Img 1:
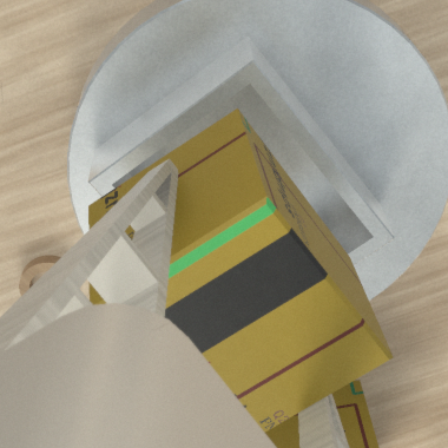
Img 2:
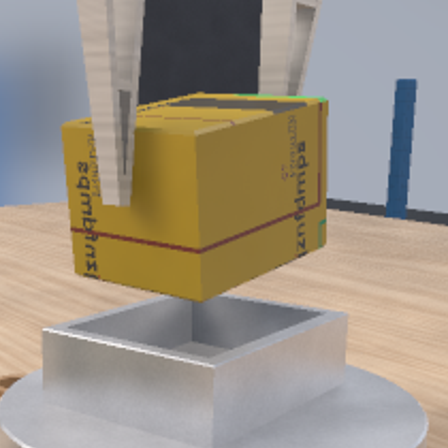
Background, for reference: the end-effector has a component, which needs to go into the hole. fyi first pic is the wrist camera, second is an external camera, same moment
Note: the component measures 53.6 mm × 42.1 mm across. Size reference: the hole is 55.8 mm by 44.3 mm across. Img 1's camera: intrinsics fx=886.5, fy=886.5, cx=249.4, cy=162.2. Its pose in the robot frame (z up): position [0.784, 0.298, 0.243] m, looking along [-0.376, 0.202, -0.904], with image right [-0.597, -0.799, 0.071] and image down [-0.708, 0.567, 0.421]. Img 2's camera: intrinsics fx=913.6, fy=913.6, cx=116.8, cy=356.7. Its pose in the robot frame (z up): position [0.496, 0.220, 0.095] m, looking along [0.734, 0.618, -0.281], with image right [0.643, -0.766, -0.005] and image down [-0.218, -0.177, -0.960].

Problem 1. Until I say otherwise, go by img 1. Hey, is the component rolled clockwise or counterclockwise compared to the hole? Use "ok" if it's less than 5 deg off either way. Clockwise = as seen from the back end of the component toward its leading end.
ok
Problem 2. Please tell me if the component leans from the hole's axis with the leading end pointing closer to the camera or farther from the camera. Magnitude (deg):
6 deg closer
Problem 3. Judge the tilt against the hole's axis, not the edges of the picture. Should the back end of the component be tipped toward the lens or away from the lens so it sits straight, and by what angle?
Toward the lens, 6°
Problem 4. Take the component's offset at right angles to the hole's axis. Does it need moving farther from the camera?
Yes.
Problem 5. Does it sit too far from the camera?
No.
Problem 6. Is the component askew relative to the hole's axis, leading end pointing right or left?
left
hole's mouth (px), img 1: (246, 211)
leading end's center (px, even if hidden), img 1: (224, 230)
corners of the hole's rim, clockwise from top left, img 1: (111, 184), (250, 83), (373, 236), (242, 324)
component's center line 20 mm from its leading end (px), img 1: (236, 280)
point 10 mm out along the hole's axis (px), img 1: (248, 230)
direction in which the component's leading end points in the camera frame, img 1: [-0.16, -0.50, 0.85]
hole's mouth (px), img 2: (199, 320)
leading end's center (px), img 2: (202, 261)
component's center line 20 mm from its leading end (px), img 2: (199, 187)
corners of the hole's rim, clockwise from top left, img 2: (65, 327), (192, 291), (326, 313), (209, 358)
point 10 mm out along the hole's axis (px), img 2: (200, 282)
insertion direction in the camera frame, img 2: [0.01, 0.96, 0.28]
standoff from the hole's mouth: 14.3 mm
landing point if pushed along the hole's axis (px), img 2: (201, 314)
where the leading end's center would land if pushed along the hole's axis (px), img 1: (222, 203)
